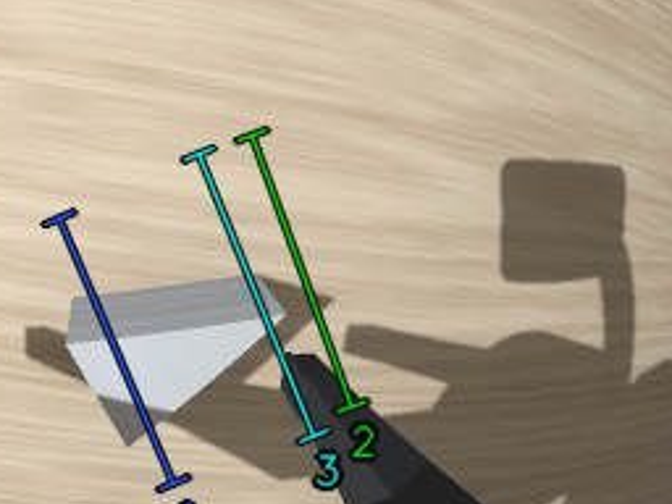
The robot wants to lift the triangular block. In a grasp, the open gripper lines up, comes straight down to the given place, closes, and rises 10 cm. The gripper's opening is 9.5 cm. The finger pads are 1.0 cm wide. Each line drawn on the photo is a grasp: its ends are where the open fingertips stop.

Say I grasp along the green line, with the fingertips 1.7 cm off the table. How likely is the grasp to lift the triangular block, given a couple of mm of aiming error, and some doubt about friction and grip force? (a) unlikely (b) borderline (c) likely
a
